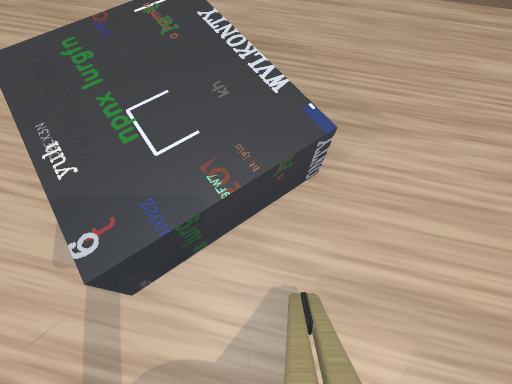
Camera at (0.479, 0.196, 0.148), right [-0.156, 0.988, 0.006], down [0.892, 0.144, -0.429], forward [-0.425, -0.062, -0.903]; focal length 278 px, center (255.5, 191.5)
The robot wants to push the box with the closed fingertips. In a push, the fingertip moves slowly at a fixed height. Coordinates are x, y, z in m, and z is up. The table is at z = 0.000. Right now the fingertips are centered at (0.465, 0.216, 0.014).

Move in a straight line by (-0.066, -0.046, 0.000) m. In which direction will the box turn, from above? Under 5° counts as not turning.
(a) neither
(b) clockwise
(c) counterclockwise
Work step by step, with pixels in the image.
The push goes from (302, 297) to (231, 159).
In the image, it goes mostly up.
The center of mass is at (162, 117). Projected to the push's height, it's at (166, 125).
The push's line passes right of the center of mass.
Pushing up, right of the center of mass, turns it counterclockwise.
Answer: c

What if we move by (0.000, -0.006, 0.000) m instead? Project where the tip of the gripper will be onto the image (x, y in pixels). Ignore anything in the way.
(289, 295)

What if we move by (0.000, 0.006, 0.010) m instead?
(321, 298)

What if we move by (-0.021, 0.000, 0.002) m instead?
(307, 250)

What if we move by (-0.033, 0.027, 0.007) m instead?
(367, 231)

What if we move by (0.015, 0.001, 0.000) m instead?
(302, 335)
